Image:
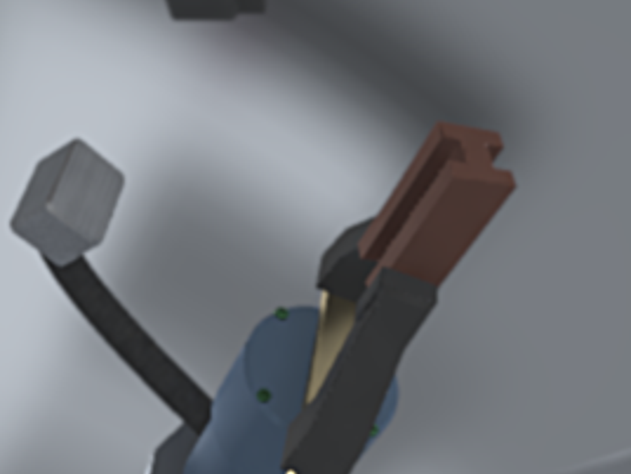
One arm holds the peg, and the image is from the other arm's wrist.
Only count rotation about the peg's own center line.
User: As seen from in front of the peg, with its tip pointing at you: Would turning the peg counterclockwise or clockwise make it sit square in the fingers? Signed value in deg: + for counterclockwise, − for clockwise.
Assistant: -18

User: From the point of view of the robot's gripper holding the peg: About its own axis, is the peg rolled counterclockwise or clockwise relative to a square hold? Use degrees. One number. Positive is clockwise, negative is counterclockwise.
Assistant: 18

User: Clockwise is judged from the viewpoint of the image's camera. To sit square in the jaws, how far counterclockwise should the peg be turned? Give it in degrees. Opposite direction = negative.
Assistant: -18
